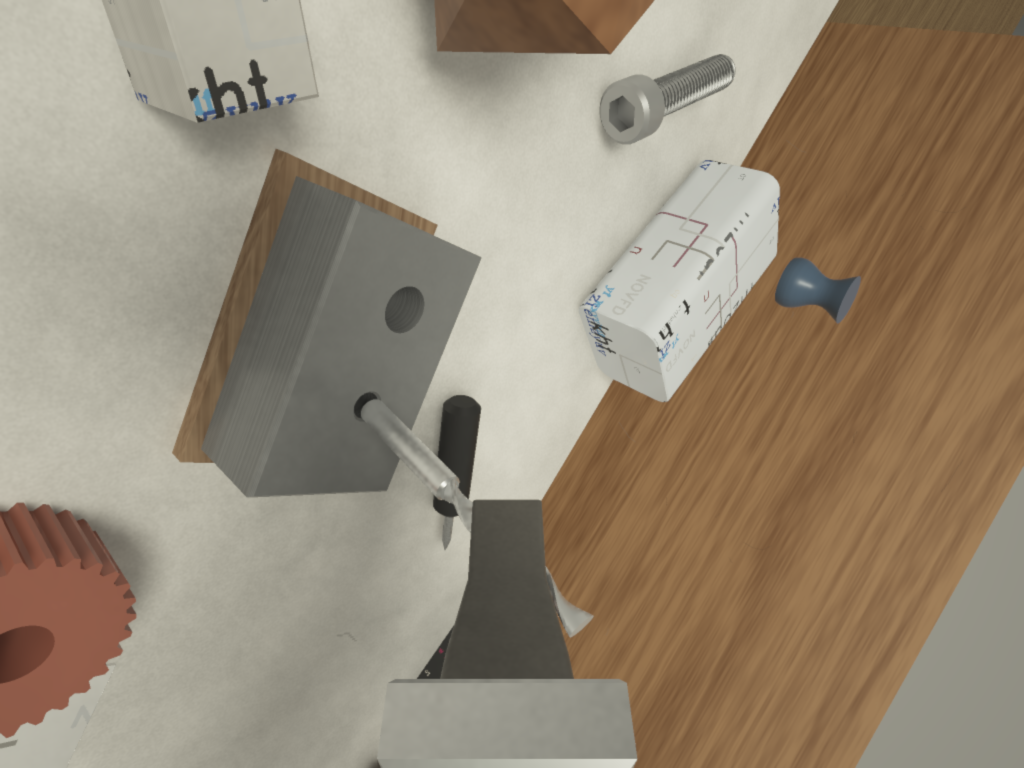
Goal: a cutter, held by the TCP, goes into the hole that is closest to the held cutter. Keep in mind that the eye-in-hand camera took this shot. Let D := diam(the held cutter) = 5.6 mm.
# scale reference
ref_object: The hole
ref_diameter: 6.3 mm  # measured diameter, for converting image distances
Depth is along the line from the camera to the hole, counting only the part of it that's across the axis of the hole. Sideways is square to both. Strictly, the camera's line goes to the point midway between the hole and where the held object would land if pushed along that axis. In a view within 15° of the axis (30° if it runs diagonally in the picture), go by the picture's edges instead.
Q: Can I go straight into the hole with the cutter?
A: No. Swing the cutter's back end 8 deg up in the image, pivoting on its leading end. Shift the cutter 1 mm towards the camera. Then guide it straight in.

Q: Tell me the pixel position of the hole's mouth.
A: [367, 406]

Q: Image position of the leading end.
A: [370, 408]

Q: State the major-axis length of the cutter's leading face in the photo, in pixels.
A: 20 px

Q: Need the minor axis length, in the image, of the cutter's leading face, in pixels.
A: 13 px

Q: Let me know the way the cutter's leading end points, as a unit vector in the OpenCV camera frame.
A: [-0.65, -0.52, 0.56]

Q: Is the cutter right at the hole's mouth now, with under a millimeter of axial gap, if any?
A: Yes

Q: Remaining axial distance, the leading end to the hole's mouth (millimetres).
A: 0 mm

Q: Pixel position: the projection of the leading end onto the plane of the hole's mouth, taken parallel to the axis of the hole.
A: [369, 407]

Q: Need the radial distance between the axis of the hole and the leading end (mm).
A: 1 mm
